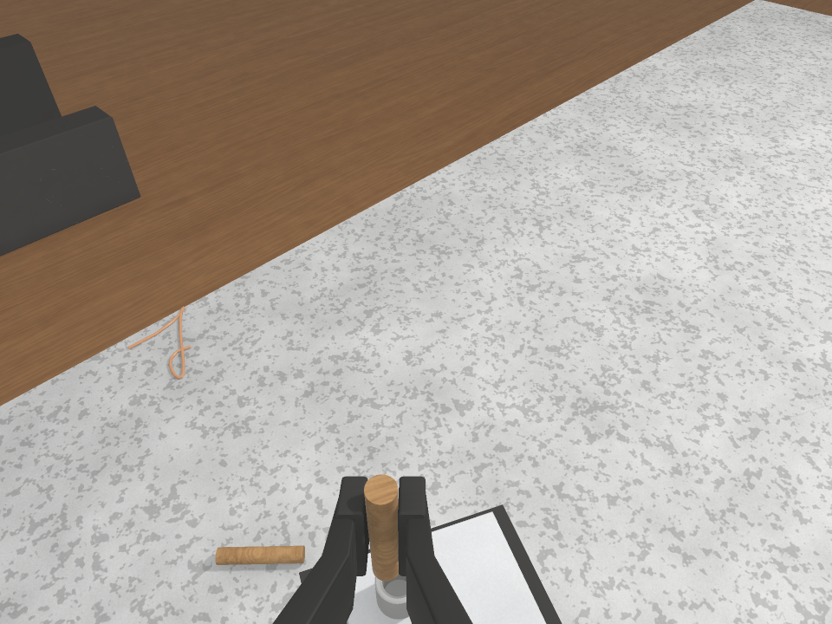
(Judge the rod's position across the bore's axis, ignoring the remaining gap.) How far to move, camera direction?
1 mm toward the camera.

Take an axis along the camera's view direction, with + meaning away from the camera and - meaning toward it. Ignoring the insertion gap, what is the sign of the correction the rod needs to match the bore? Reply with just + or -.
-

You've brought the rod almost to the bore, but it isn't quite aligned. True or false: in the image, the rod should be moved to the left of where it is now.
False

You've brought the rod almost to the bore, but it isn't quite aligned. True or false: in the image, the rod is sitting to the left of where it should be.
True
